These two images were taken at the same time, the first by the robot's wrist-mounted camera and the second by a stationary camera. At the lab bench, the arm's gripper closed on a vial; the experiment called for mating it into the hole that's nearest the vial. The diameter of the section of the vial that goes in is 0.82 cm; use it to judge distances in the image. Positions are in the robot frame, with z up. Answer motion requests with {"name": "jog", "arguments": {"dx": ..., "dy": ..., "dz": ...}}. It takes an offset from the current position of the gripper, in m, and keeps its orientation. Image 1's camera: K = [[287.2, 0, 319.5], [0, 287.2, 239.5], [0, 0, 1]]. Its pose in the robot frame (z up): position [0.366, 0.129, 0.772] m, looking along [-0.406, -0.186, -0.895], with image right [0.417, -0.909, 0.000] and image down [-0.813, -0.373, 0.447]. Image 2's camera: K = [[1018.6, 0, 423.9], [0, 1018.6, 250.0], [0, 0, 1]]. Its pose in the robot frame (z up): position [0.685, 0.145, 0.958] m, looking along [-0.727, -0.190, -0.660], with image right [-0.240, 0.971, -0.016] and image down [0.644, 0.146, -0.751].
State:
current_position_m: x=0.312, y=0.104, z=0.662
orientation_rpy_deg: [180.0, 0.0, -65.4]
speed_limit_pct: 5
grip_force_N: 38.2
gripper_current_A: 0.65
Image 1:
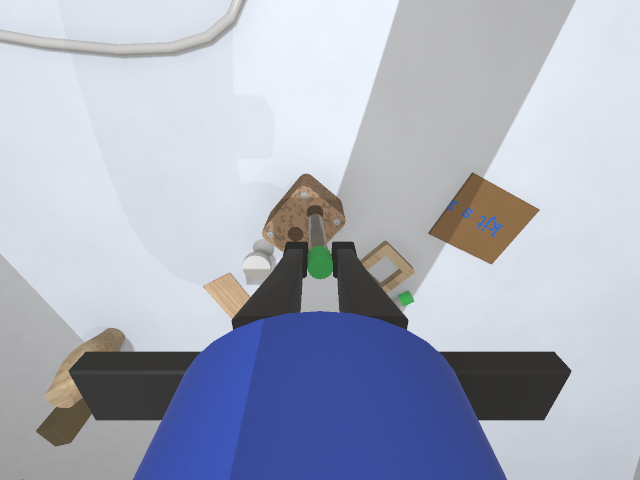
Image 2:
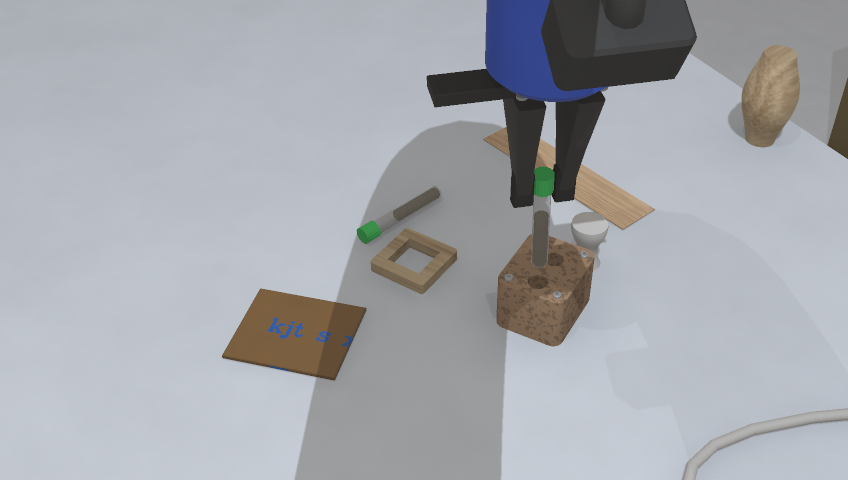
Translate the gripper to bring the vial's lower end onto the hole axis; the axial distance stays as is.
{"name": "jog", "arguments": {"dx": -0.001, "dy": 0.000, "dz": 0.000}}
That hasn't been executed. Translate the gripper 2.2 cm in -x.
{"name": "jog", "arguments": {"dx": -0.022, "dy": 0.000, "dz": 0.000}}
